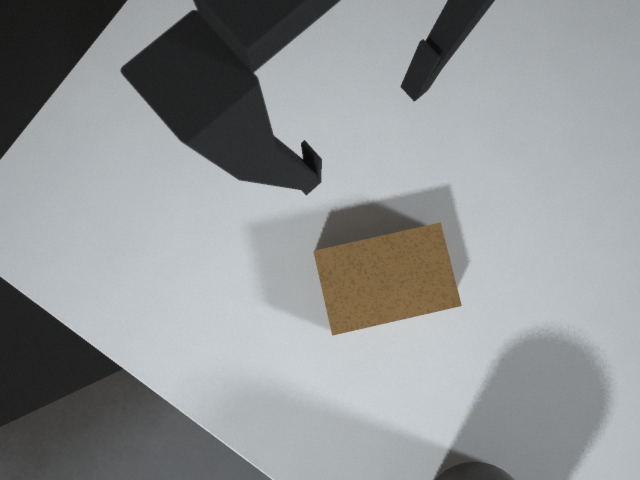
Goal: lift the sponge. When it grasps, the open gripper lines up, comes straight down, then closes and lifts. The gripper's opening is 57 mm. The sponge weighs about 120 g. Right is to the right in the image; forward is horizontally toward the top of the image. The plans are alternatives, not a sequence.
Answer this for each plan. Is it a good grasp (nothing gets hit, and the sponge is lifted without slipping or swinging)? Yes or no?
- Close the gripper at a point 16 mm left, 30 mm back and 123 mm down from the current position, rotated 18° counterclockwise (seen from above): No
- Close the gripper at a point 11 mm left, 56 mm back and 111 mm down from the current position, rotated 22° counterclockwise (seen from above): No
